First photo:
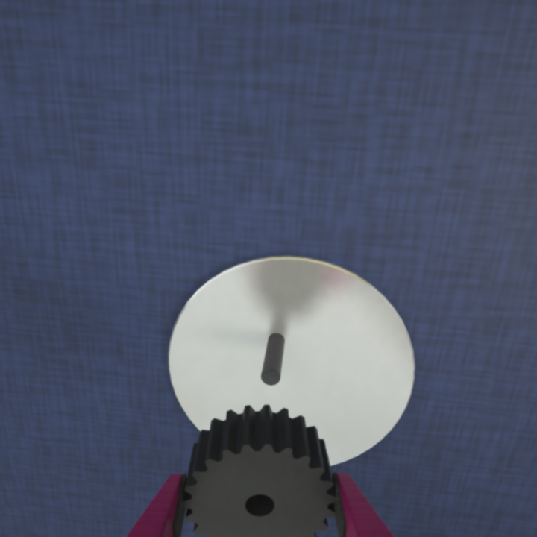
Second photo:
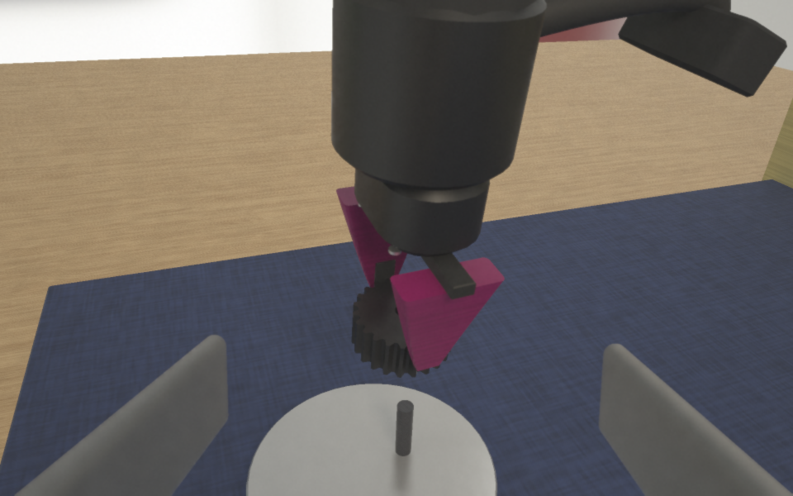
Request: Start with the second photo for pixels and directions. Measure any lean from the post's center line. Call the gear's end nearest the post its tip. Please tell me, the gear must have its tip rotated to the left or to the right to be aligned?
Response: To the right.

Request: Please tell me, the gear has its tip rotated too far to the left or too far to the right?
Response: Too far to the left.

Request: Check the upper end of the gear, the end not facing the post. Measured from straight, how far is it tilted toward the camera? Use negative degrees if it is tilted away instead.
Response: 6°

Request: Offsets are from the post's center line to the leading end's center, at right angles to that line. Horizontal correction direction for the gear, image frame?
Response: right

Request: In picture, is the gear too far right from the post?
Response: No

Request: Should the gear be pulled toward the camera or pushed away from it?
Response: pushed
